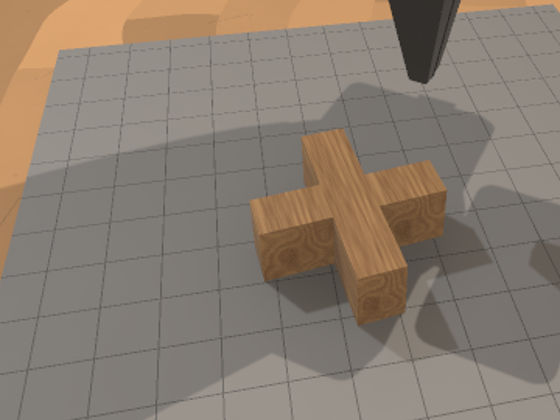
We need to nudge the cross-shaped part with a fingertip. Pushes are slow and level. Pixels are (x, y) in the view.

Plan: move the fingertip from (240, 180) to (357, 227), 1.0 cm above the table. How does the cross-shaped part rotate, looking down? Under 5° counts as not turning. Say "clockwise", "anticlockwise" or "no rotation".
no rotation
